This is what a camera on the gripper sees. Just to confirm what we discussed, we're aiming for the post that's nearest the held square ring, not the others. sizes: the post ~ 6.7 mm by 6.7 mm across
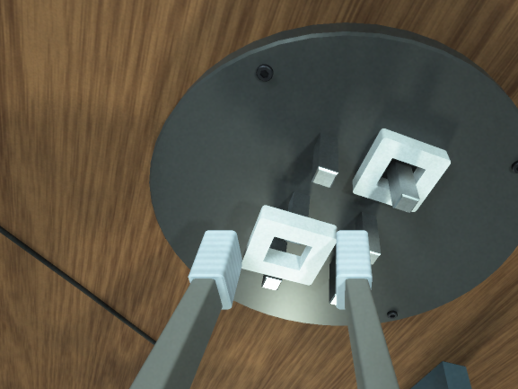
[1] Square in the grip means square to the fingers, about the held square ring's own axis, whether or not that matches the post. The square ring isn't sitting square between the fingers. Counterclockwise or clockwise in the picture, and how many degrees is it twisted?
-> Clockwise, 22°
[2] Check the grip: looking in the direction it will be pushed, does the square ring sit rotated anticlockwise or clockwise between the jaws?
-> It sits rotated clockwise between the jaws.
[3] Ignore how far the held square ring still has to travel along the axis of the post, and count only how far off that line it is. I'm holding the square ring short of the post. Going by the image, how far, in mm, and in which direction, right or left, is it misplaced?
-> 1.9 mm, left
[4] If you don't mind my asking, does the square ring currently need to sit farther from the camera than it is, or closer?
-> closer
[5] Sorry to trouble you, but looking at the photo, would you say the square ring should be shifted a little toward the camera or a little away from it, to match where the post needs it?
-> toward
